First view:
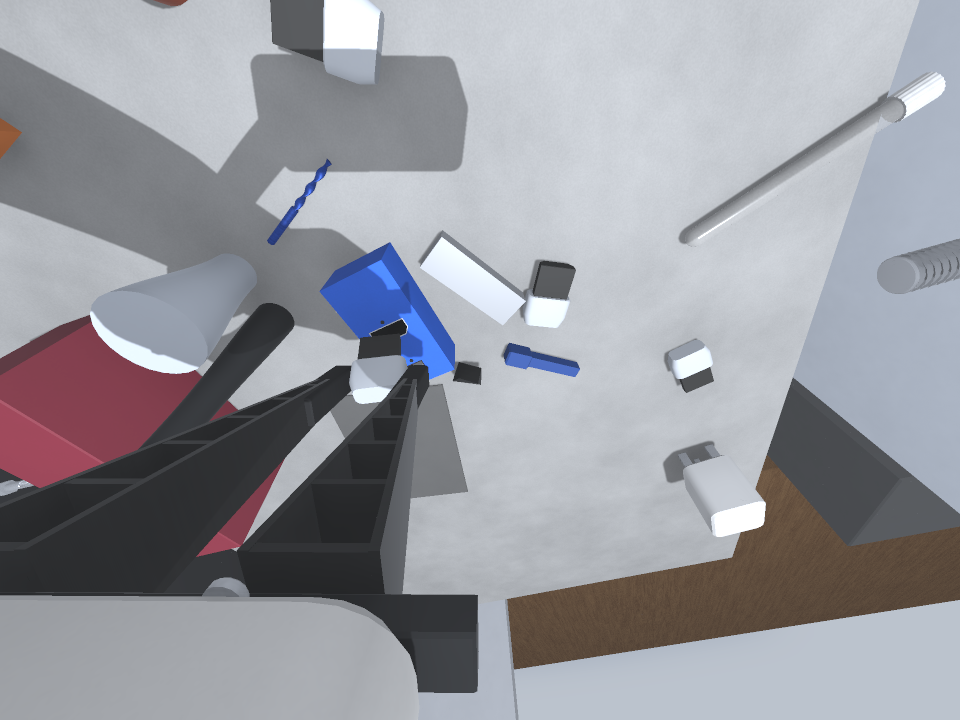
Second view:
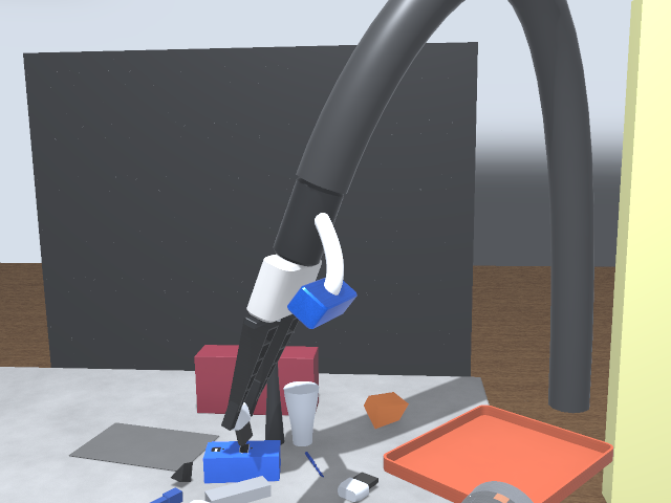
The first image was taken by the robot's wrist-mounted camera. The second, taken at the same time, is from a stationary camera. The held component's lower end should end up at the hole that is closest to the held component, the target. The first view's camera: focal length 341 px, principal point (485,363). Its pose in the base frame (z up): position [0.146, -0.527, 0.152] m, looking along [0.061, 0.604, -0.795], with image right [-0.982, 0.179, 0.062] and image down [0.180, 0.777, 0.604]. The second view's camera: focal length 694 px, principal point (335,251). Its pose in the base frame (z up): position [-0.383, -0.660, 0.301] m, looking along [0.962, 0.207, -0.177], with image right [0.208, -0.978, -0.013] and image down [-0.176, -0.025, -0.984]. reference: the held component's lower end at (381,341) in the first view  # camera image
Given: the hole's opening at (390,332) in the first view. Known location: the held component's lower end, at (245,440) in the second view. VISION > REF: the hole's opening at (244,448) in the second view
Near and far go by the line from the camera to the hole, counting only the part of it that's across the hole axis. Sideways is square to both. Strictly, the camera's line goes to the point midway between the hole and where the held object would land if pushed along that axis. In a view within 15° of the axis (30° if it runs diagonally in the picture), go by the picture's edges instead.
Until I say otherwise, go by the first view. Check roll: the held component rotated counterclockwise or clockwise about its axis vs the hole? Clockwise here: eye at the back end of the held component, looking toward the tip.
clockwise
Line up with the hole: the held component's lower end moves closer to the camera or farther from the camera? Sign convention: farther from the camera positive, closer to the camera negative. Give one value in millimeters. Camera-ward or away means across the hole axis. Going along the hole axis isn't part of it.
-2.2
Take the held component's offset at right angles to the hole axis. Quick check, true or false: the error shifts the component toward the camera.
False
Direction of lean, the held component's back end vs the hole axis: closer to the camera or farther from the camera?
farther
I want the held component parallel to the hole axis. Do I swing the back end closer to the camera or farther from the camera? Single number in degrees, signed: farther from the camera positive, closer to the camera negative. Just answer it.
-5
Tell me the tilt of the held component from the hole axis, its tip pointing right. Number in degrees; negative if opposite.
-9
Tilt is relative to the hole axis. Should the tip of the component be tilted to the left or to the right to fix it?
The tip should be tilted to the right.
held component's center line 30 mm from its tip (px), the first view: (378,386)
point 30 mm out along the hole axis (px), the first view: (379,368)
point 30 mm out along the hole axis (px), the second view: (243,418)
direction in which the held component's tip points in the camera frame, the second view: [0.19, 0.96, 0.22]
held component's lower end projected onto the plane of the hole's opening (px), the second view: (245,446)
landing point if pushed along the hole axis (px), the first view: (383,334)
